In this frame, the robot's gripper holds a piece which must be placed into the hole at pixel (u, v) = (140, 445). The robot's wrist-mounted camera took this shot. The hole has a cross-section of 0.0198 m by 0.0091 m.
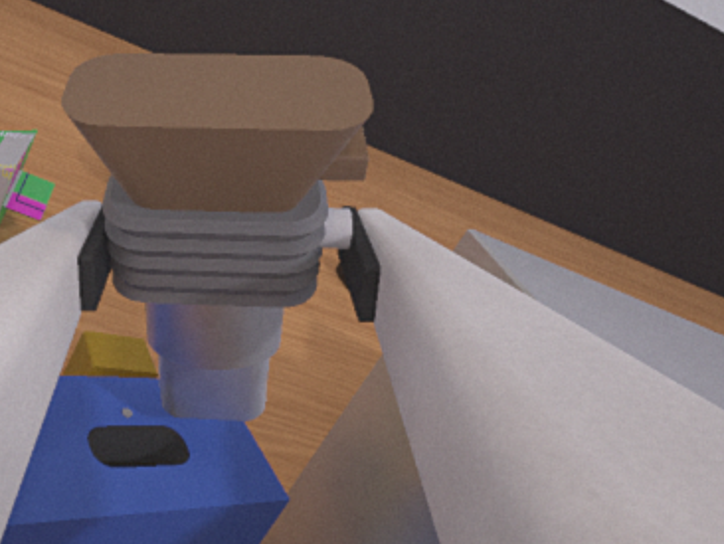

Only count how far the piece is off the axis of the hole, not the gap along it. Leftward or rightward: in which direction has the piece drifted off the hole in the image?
Rightward

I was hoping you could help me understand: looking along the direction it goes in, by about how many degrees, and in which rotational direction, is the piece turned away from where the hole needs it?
26° clockwise

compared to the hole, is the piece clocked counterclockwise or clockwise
clockwise

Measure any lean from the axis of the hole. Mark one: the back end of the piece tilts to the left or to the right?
left

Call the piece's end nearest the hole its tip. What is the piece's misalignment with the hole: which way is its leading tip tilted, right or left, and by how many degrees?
Right, 17 degrees

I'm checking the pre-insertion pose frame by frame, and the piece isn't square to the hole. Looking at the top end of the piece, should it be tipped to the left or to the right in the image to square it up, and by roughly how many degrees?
To the right, about 17°

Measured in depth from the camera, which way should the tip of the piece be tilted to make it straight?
Toward the camera

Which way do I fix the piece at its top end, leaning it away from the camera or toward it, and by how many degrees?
Away from the camera, 26°

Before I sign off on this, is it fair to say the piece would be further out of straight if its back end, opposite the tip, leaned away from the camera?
No

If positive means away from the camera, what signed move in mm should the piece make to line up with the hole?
-9.7 mm

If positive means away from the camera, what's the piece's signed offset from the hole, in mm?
+9.7 mm
